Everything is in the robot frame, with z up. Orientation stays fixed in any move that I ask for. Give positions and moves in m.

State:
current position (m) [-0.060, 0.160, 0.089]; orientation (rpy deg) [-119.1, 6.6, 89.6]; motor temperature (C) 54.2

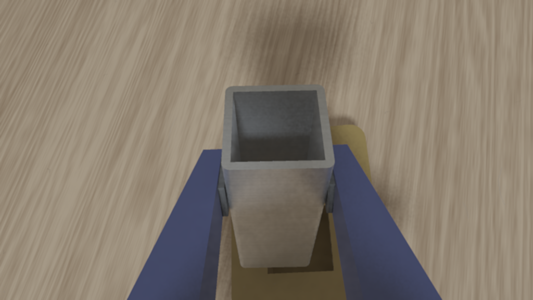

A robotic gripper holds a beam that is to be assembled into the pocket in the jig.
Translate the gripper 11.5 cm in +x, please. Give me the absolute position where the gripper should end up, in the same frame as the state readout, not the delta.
[0.055, 0.160, 0.089]
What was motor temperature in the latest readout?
54.2 C
